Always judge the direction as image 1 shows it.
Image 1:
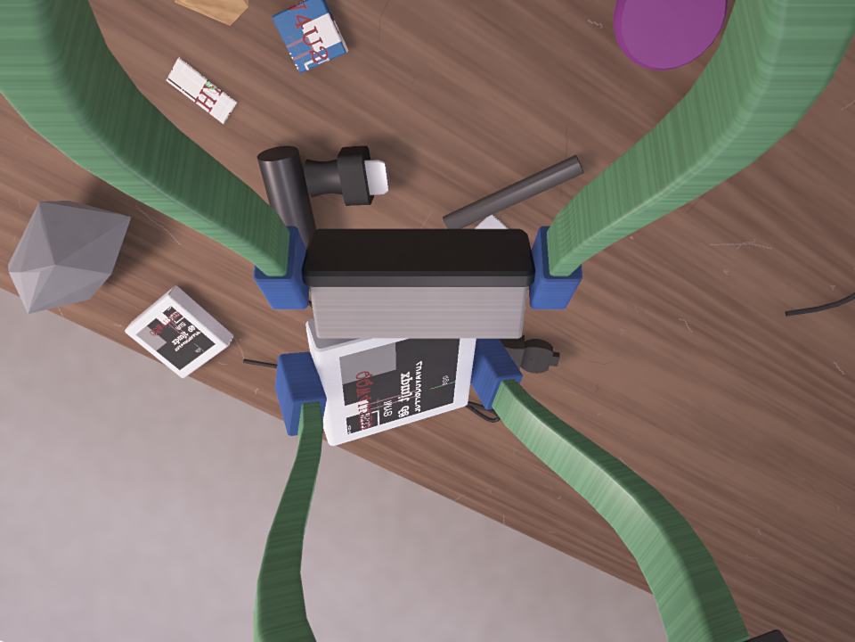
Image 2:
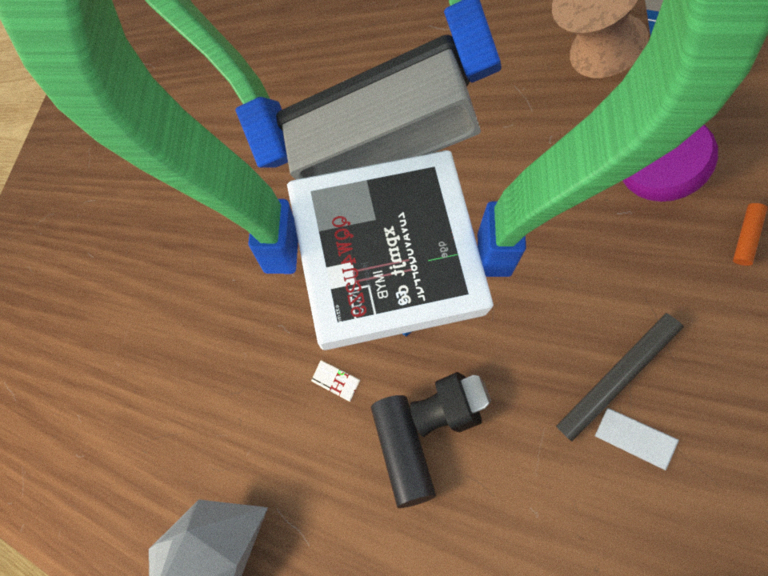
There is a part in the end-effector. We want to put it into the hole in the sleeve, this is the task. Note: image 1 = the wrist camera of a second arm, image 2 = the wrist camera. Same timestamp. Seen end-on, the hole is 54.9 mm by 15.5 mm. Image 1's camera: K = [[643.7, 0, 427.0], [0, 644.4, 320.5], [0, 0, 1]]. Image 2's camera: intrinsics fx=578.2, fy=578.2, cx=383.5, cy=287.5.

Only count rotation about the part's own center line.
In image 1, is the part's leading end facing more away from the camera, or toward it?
Toward

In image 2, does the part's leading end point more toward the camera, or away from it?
Away

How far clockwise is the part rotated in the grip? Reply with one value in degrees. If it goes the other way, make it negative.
-2
